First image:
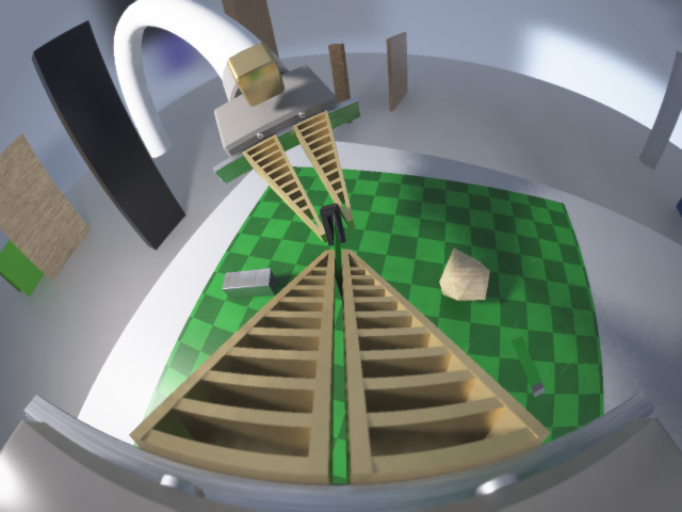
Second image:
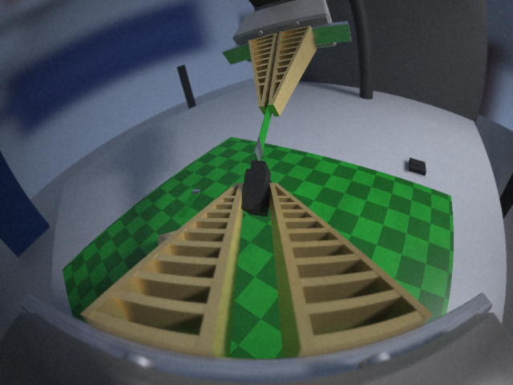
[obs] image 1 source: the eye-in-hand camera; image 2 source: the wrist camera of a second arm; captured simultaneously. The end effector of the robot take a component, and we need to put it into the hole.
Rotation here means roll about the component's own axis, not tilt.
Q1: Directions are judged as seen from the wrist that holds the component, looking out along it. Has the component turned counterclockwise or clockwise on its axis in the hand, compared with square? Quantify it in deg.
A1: counterclockwise, 13.3°
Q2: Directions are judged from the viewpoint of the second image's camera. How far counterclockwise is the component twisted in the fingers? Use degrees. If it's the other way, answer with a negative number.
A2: -13.3
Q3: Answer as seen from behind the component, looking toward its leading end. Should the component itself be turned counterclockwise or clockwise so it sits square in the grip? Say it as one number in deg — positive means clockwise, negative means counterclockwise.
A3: 13.3
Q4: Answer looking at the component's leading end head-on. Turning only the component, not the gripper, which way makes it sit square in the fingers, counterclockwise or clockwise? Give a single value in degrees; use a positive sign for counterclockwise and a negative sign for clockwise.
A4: 13.3
